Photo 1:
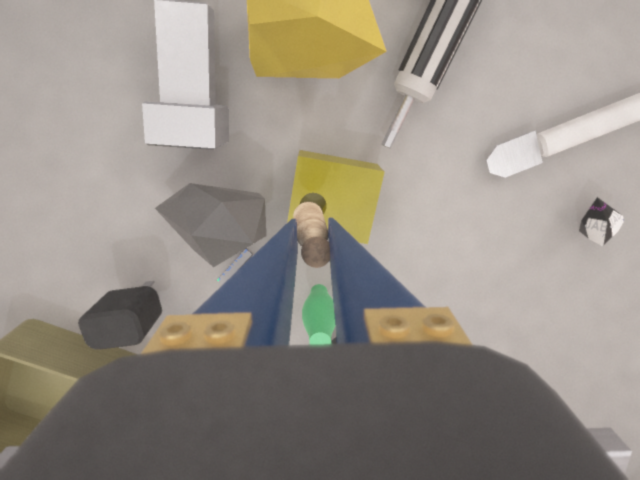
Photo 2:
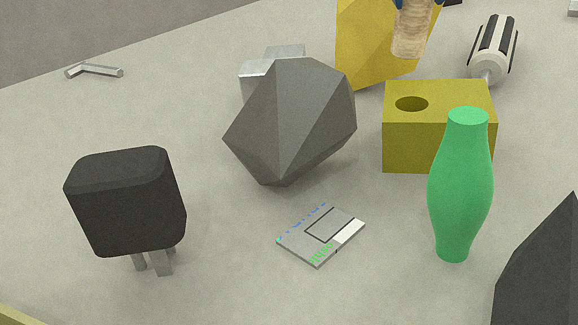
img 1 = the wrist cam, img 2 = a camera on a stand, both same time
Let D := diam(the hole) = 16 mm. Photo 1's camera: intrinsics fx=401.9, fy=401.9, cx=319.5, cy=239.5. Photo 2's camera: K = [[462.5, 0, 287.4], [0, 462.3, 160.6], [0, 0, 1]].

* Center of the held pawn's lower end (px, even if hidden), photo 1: x=307, y=215
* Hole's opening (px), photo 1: x=313, y=206
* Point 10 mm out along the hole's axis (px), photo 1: x=313, y=210
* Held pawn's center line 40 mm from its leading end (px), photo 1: x=316, y=250
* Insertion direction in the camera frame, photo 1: [-0.01, -0.33, 0.94]
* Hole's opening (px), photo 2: x=411, y=103
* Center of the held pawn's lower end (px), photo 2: x=407, y=52
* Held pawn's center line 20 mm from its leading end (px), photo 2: x=414, y=10
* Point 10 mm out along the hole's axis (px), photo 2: x=412, y=85
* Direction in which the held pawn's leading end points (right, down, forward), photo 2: [0.02, 0.75, 0.66]
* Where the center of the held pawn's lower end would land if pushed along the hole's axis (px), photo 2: x=405, y=102
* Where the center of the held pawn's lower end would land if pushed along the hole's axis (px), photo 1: x=308, y=203
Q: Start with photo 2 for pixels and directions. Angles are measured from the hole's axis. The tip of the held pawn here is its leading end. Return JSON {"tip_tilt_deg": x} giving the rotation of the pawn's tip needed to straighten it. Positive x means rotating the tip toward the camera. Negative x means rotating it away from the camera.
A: {"tip_tilt_deg": 5}
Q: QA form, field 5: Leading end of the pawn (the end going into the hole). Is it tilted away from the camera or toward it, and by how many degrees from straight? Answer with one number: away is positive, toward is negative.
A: 5°
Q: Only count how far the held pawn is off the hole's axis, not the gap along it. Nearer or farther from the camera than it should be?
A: farther
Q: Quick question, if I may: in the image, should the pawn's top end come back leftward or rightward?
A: It should come back 7° leftward.
